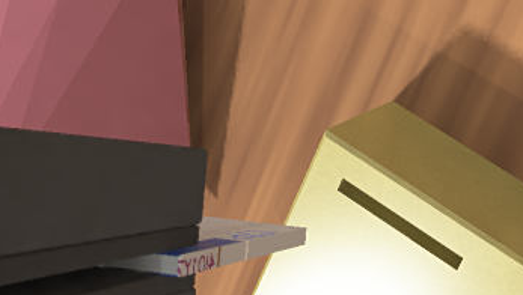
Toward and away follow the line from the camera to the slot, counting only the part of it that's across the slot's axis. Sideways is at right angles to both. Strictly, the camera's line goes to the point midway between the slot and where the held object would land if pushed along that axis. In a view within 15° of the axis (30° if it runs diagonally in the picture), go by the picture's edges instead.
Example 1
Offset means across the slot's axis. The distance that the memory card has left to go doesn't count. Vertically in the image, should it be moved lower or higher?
Lower
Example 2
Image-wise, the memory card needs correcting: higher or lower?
Lower
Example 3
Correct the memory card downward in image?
Yes
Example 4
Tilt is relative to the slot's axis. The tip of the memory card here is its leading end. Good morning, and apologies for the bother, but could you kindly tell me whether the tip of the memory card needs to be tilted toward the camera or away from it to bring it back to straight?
Toward
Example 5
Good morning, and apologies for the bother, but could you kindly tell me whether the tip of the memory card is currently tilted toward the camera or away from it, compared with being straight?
Away
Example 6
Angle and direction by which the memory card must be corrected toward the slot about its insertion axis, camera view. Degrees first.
27° clockwise
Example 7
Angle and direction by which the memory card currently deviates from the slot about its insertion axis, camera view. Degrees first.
27° counterclockwise
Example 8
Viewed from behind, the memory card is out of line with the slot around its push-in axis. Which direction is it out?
Counterclockwise
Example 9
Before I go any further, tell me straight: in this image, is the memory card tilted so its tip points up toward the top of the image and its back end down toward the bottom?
No
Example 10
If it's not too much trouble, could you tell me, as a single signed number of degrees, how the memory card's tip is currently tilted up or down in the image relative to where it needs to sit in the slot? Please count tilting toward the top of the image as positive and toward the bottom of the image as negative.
-7°
